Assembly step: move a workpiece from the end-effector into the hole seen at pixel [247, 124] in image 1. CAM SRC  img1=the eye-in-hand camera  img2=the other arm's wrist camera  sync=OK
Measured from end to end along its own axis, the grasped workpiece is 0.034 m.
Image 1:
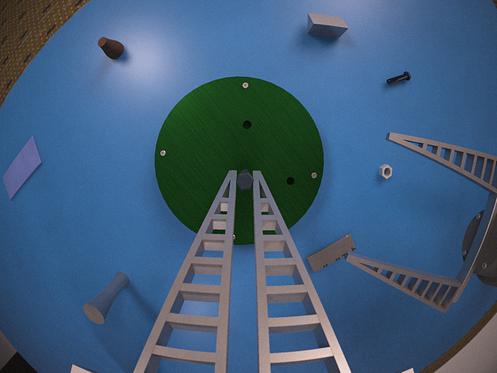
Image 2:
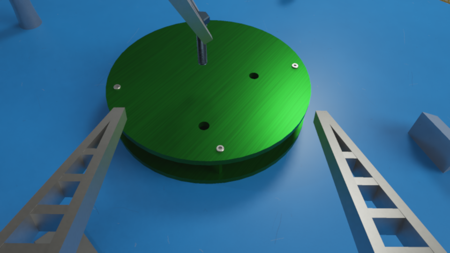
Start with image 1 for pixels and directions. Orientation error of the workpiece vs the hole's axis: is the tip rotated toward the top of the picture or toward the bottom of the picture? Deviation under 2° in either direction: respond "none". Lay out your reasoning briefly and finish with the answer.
Tip at (244, 173)
30 mm back along its center line: (244, 180)
If it were straight, that would be at (245, 180)
The difference has a component of 0.2 px toward the bottom of the picture
At about 1.69 px/mm, that's 0.2 / 1.69 = 0.1 mm
Its back end leans asin(0.1 / 30) = 0° that way
So: none

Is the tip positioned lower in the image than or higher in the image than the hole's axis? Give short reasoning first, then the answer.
Tip at (244, 173), hole at (247, 124)
Gap along the axis ≈ 18.0 mm
Pushed straight in, it lands at (244, 170)
Its miss has a component of 45.6 px toward the bottom of the picture
Scale that way ≈ 1.27 px/mm
Offset = 45.6 / 1.27 = 35.9 mm
So: lower

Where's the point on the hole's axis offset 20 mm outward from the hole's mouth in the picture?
(247, 122)

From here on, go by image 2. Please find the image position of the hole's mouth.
(253, 75)

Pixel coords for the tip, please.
(202, 62)

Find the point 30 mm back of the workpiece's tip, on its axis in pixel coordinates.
(200, 21)

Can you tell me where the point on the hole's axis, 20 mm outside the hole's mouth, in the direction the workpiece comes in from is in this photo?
(256, 52)

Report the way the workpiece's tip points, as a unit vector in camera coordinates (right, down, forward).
[-0.01, 0.64, 0.77]

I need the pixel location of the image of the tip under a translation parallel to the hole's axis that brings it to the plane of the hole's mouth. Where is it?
(203, 83)
